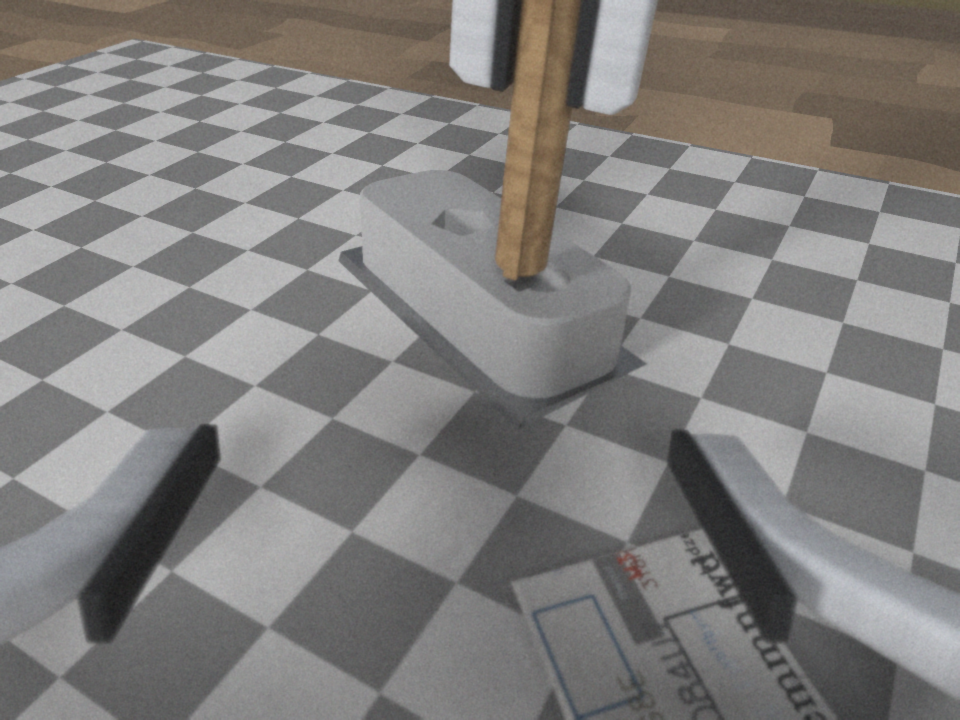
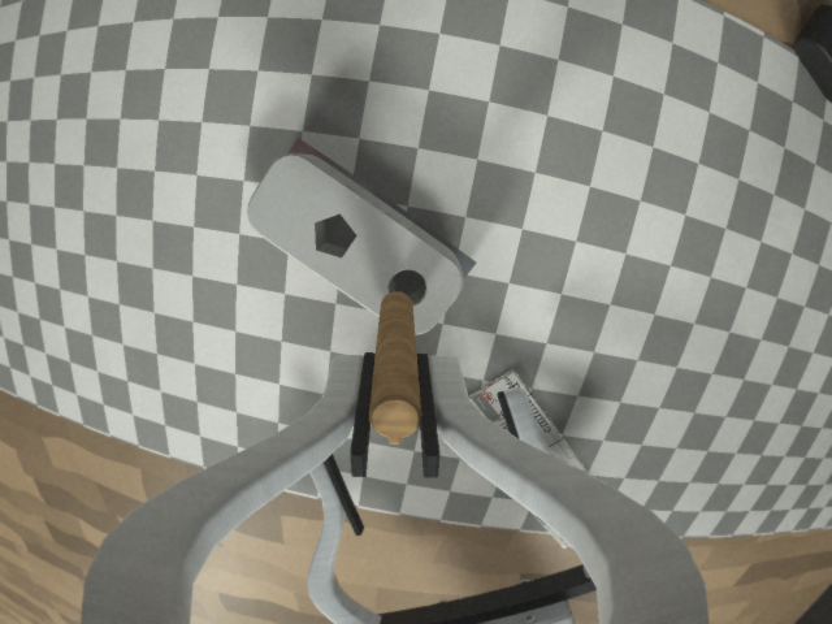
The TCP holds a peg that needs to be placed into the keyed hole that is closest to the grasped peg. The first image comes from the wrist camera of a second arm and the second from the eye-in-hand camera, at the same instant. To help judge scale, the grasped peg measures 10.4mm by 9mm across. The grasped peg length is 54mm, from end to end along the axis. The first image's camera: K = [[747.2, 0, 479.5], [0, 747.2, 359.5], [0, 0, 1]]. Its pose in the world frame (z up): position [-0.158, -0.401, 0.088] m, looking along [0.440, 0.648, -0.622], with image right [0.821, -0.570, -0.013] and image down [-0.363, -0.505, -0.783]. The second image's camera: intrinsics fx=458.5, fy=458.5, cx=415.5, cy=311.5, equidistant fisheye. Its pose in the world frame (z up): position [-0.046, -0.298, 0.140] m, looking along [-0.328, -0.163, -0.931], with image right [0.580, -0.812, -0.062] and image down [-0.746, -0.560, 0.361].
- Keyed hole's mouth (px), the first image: [542, 276]
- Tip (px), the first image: [520, 263]
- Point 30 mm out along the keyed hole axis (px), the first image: [560, 106]
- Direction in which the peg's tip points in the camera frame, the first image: [-0.08, 0.76, 0.65]
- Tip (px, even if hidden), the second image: [396, 306]
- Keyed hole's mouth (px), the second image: [408, 287]
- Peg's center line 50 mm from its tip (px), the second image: [395, 405]
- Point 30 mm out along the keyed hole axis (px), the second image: [403, 322]
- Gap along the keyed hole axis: 4.0 mm
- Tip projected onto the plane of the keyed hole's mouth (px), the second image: [397, 302]
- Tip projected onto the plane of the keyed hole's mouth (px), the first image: [519, 283]
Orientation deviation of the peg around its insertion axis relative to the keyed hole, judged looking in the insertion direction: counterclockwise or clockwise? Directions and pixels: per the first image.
counterclockwise
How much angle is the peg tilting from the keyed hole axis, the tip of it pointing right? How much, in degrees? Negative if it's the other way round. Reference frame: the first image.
-2
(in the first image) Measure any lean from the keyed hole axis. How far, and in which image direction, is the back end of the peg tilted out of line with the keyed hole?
2° to the right
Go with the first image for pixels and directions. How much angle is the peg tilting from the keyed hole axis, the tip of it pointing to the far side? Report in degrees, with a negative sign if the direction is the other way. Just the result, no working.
4
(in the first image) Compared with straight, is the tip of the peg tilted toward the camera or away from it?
The tip is tilted 4° away from the camera.
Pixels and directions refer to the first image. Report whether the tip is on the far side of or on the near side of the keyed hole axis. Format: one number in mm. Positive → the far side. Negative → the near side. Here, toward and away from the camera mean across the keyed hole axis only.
-3.4
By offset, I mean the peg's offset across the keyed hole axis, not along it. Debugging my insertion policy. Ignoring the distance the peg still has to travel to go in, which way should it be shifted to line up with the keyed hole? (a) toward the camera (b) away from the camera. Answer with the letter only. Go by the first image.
b
